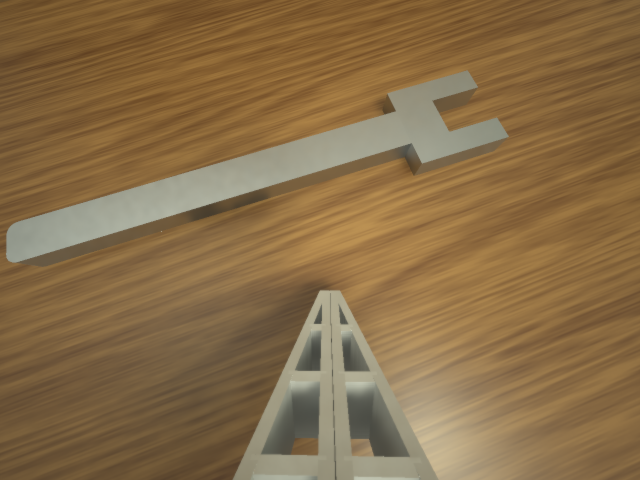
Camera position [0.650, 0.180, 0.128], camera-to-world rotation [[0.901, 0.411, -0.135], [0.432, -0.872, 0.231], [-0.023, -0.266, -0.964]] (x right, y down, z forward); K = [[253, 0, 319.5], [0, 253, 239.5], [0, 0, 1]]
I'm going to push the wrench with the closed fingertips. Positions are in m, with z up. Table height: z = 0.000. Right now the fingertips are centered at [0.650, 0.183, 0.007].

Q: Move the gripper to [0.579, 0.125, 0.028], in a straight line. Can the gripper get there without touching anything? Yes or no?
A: Yes

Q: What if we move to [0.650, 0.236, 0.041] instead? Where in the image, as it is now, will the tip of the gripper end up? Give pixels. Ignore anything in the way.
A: [390, 173]

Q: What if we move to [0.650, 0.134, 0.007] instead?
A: [280, 413]

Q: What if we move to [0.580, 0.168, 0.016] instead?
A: [174, 266]
